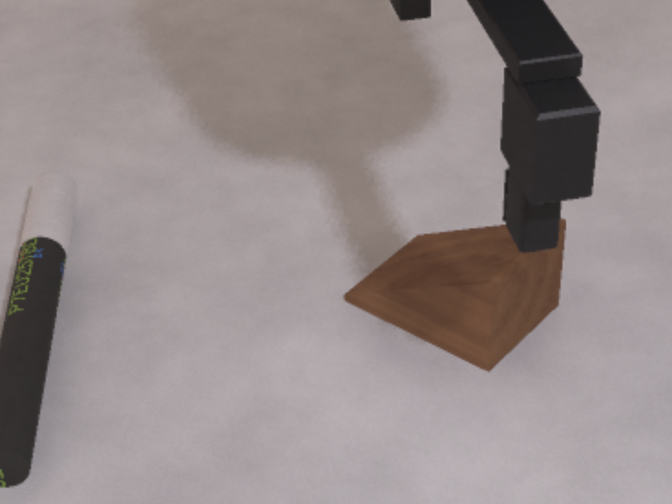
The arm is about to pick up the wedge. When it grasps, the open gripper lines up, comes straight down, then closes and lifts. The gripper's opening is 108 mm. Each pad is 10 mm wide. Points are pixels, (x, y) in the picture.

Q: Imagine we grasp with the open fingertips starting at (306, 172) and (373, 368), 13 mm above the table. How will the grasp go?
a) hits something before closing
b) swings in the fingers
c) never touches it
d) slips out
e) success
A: c
